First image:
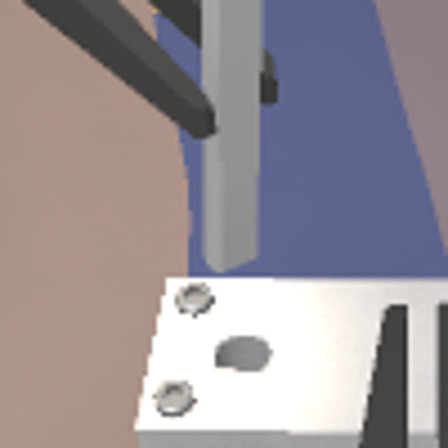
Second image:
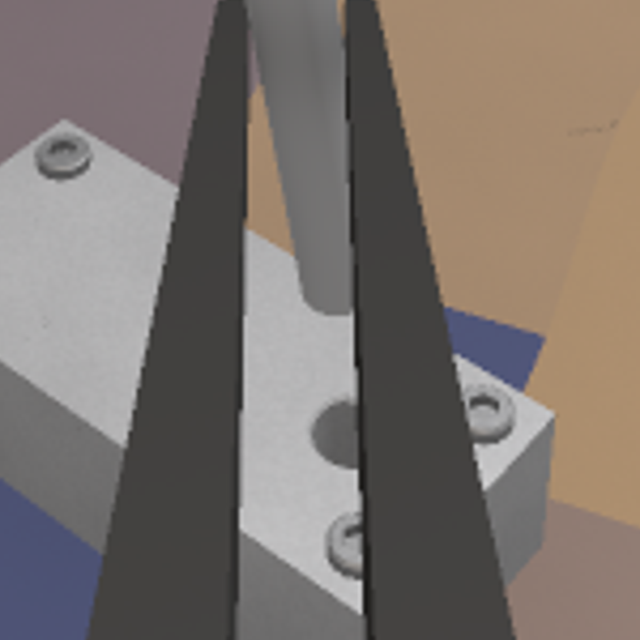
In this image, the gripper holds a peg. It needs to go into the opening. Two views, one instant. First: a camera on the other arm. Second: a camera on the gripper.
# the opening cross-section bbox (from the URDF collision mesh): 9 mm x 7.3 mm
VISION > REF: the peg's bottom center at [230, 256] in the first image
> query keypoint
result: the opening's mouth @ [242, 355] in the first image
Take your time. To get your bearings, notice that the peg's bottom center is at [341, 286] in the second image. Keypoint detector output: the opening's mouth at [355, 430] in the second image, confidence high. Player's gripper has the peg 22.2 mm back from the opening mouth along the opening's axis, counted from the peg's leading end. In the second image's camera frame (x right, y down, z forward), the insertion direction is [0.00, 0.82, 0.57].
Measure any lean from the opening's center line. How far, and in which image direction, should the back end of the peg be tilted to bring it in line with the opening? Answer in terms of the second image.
7.6° to the right
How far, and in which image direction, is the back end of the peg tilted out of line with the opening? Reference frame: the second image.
7.6° to the left
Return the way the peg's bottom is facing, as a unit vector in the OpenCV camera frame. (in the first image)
[-0.11, 0.73, 0.68]
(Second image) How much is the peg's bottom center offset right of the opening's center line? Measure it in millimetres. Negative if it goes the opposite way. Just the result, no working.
-2
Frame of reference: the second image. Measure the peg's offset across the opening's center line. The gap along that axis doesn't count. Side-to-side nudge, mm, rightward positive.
2 mm
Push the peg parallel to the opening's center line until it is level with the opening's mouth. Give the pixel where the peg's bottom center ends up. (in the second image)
[340, 436]
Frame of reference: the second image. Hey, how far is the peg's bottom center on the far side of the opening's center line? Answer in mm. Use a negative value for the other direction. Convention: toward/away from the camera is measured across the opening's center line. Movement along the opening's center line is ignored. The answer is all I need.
-1
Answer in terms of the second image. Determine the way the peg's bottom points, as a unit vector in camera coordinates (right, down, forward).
[0.13, 0.83, 0.55]
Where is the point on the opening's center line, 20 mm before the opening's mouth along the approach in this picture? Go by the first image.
[226, 273]
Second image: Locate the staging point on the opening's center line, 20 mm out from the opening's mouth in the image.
[357, 296]
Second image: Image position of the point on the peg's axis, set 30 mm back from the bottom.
[299, 45]
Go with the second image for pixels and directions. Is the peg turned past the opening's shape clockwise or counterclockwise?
counterclockwise
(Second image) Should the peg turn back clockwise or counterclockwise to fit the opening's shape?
clockwise
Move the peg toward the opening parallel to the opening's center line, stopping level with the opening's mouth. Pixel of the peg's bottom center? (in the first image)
[247, 347]
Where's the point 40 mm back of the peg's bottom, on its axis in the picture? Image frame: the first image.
[231, 45]
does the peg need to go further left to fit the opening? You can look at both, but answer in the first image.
yes
